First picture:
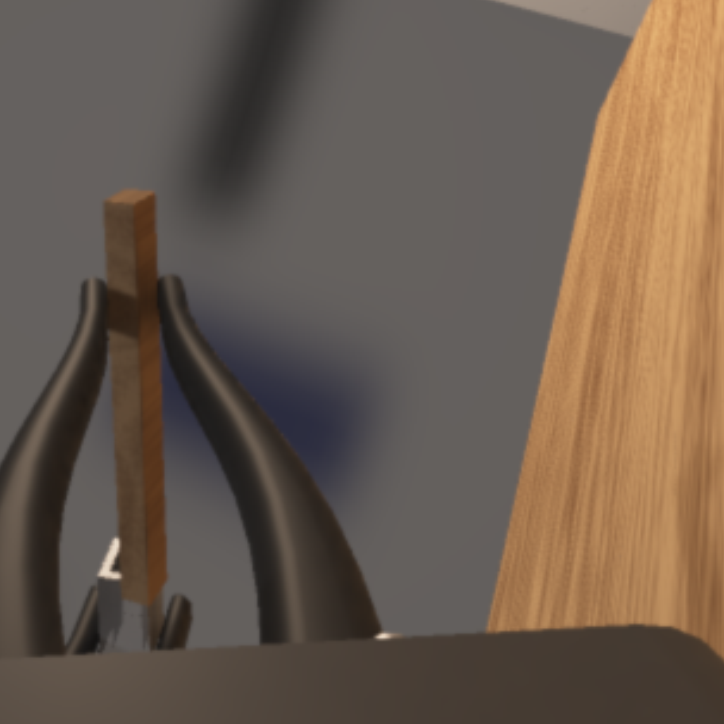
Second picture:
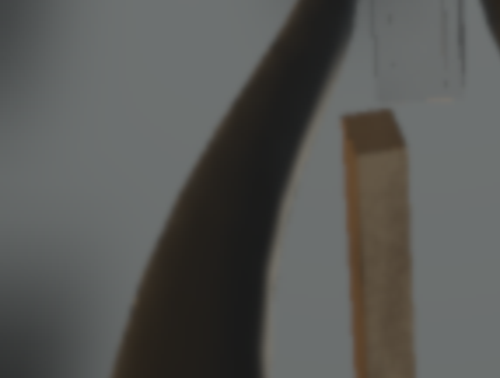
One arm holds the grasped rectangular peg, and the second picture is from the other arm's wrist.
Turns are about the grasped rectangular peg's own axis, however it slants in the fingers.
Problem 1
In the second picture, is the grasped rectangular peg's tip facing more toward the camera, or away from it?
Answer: Toward
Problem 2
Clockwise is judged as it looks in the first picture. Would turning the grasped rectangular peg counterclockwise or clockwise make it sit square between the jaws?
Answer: Counterclockwise
